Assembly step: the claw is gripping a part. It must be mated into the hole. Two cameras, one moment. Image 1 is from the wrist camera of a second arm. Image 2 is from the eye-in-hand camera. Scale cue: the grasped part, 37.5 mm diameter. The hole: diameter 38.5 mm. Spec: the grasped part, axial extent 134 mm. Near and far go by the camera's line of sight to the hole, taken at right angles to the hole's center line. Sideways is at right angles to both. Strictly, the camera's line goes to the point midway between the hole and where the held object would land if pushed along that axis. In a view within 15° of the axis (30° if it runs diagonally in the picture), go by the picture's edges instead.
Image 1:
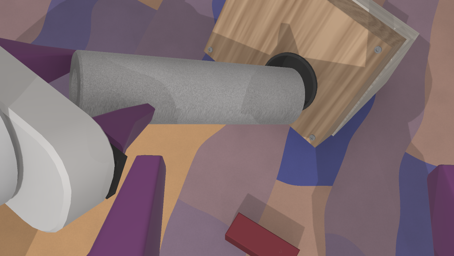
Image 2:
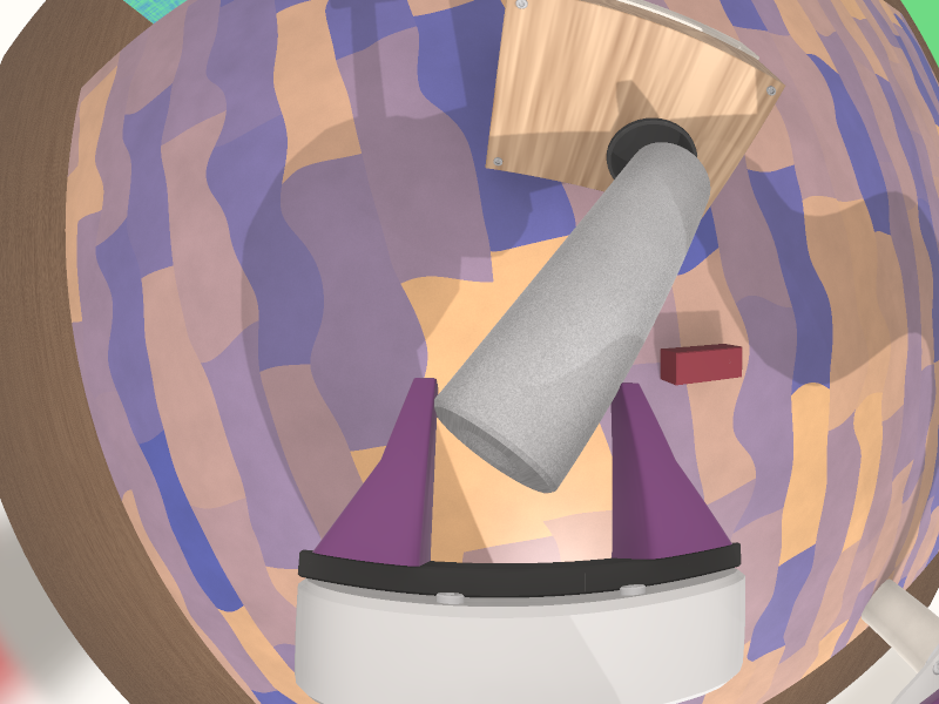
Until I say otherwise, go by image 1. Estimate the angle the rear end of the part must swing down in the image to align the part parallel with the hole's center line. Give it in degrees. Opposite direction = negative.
23

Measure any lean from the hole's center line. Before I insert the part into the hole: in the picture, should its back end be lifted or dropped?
Dropped

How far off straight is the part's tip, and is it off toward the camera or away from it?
17°, toward the camera

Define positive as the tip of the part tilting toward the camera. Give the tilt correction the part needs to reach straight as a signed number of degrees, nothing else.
-17

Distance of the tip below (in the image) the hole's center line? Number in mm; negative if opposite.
7

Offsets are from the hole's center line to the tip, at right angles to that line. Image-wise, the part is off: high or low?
Low

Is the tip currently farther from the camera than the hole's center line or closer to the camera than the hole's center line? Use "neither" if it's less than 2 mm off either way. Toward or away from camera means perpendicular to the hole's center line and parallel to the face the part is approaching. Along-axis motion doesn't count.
neither
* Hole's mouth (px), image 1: (287, 83)
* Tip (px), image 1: (286, 96)
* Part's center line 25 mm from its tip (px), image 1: (255, 94)
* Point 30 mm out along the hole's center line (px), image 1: (263, 94)
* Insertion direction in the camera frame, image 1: [0.59, -0.31, 0.75]
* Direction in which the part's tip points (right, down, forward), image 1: [0.87, 0.00, 0.49]
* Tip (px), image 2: (669, 181)
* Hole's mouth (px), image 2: (653, 161)
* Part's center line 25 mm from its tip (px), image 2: (652, 209)
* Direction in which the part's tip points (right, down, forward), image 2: [0.60, -0.73, 0.33]
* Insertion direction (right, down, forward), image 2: [0.15, -0.89, 0.44]
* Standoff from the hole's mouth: 9 mm
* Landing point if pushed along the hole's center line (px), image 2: (665, 169)
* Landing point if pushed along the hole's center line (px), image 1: (293, 92)

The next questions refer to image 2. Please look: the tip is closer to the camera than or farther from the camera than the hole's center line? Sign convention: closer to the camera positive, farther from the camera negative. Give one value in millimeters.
-6

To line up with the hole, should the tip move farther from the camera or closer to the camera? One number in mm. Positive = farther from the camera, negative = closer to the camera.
-6
